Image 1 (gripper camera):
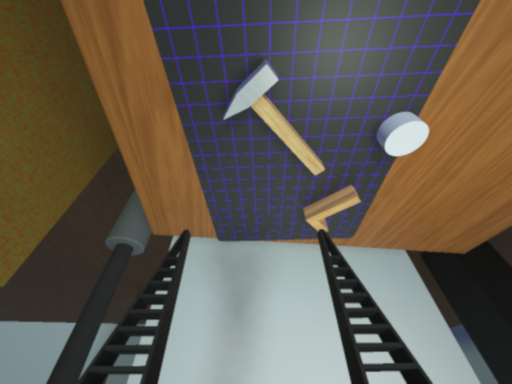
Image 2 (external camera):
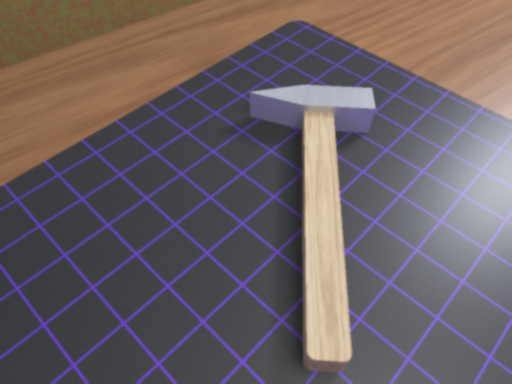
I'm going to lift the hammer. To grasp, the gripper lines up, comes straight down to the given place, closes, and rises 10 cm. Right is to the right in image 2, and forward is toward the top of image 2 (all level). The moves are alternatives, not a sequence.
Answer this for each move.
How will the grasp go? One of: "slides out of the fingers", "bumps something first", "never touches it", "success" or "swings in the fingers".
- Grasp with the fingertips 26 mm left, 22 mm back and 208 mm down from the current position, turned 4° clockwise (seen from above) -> bumps something first
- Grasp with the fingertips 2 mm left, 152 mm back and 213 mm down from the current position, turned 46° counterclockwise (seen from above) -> swings in the fingers
